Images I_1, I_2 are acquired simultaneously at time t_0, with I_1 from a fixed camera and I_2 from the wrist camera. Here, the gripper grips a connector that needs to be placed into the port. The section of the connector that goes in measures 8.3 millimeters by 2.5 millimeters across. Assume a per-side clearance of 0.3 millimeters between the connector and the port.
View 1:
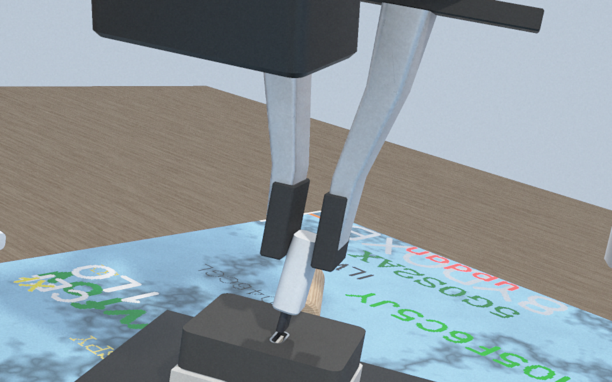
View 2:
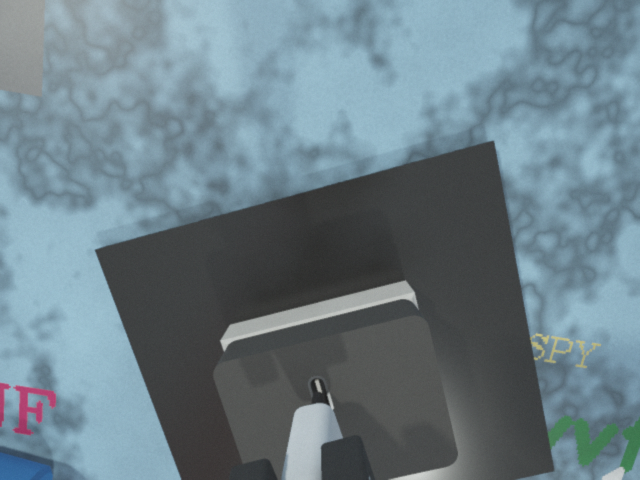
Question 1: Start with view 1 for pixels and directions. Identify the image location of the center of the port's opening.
(279, 337)
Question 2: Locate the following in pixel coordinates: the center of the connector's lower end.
(281, 329)
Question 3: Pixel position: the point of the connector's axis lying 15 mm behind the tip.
(295, 282)
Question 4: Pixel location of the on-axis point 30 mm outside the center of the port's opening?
(295, 241)
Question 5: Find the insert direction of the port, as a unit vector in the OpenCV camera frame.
[-0.16, 0.96, 0.24]
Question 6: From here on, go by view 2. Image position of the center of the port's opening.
(320, 395)
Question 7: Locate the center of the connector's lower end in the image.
(322, 406)
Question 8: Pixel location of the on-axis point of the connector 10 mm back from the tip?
(318, 440)
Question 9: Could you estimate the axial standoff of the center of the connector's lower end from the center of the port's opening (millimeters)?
2.2
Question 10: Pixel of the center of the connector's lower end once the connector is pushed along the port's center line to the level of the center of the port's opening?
(322, 401)
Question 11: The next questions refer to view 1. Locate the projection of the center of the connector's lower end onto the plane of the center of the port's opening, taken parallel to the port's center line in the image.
(280, 335)
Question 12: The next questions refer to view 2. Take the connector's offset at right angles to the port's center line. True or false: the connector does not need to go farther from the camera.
True
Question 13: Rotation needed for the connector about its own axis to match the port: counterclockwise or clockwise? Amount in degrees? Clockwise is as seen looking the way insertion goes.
2° clockwise
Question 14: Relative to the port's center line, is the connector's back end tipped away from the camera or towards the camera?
away
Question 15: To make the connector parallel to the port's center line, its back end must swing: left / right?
right
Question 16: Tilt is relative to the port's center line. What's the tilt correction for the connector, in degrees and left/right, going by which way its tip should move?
4° left
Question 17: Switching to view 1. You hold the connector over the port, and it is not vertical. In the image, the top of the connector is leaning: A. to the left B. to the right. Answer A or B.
B
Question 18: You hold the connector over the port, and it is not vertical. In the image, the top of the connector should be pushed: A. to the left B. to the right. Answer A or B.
A
